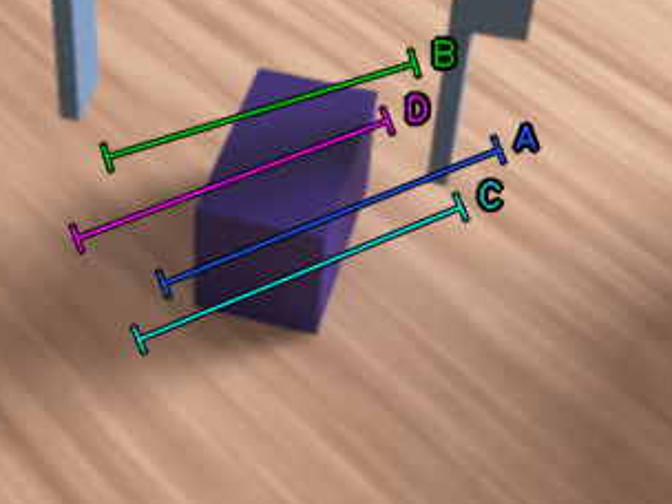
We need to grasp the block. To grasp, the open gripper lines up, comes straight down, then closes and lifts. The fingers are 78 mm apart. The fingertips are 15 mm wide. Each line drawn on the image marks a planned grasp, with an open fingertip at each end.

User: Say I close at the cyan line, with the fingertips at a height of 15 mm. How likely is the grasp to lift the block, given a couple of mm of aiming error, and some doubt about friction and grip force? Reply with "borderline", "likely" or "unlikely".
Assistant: unlikely
